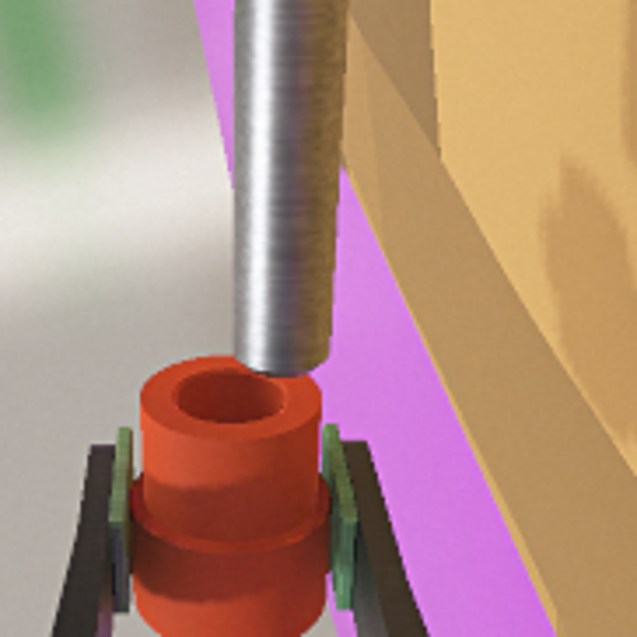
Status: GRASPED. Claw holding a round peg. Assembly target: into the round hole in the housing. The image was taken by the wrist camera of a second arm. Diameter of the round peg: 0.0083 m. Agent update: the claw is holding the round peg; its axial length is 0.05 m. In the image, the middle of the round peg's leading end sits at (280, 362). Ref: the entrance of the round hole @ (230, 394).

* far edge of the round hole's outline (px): (231, 369)
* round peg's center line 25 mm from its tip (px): (289, 57)
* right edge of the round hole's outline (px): (285, 395)
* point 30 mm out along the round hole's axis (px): (231, 73)
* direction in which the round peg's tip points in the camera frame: [0.02, 0.85, 0.52]
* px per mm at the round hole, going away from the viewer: 4.9
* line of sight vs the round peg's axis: 64 deg
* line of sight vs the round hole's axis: 62 deg

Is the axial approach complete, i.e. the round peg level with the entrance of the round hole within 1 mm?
no
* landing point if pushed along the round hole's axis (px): (278, 447)
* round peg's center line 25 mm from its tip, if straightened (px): (289, 57)

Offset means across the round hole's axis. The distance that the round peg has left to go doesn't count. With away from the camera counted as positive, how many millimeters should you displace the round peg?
10 mm

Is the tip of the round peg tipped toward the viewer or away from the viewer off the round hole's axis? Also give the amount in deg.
0 deg
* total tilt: 0 deg
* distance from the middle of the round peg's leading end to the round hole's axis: 11 mm
